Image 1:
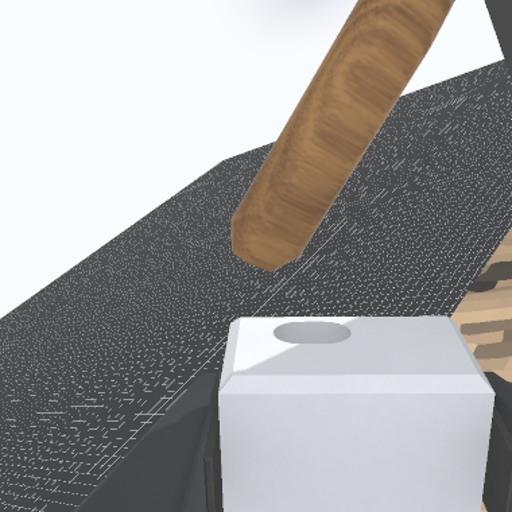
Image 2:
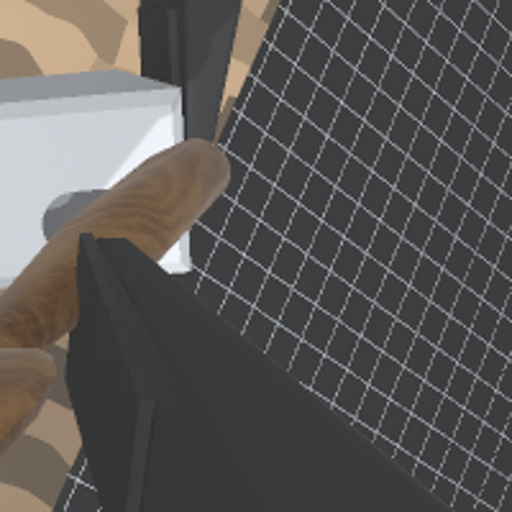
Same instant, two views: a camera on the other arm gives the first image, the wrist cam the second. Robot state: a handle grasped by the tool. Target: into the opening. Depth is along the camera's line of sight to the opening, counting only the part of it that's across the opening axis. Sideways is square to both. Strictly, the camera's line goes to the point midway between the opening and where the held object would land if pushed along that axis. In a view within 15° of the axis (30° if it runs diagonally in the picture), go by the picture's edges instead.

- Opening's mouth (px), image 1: (312, 332)
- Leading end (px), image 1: (252, 259)
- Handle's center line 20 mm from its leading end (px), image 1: (322, 144)
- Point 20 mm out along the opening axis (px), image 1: (313, 219)
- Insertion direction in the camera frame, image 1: [0.01, 0.92, 0.38]
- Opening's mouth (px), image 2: (89, 222)
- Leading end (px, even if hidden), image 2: (189, 170)
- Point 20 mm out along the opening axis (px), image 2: (128, 252)
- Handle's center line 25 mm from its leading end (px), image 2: (138, 217)
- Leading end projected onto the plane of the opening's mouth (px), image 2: (152, 152)
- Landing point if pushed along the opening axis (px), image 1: (254, 356)

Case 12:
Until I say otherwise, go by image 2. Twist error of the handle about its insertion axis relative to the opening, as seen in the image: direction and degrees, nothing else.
counterclockwise 26°

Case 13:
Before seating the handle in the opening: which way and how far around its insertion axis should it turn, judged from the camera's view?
clockwise 26°

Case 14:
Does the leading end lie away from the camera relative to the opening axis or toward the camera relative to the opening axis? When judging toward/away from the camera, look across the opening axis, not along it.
Away

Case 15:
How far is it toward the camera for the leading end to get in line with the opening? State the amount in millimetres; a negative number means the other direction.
+2.4

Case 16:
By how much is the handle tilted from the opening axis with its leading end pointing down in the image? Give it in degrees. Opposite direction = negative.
-19

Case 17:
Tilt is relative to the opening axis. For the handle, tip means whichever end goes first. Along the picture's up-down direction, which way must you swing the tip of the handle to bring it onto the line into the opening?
Downward

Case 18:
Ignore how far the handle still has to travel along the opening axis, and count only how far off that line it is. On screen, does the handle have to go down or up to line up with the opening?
Down

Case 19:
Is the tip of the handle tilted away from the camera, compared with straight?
Yes

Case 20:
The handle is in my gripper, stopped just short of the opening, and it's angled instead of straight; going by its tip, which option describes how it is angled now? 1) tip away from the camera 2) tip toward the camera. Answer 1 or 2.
1

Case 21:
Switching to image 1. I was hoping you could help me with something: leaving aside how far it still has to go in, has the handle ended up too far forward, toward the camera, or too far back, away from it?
forward

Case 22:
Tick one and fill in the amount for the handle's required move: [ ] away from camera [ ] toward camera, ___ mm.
Away from camera, 9.2 mm

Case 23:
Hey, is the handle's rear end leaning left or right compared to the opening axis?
Right

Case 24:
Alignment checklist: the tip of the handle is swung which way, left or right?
left

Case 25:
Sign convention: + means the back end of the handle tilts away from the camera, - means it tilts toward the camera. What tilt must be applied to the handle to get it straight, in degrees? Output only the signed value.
-3
